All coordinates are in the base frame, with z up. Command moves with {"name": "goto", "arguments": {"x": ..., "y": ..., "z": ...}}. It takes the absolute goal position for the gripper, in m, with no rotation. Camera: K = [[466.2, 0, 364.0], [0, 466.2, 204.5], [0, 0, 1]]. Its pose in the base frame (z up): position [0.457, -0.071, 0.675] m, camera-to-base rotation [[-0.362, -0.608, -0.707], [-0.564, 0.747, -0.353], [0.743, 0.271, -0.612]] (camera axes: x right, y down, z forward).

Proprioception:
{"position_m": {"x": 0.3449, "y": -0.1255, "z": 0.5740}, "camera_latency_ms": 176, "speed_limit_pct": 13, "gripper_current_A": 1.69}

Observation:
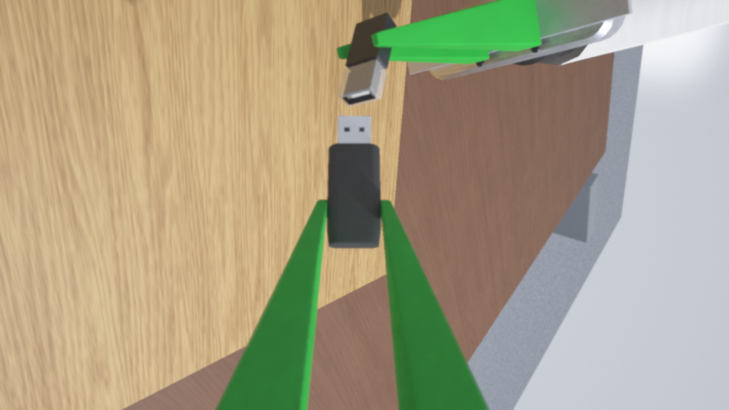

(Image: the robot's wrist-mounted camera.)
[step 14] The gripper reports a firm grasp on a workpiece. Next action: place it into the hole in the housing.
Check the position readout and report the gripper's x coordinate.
0.3449
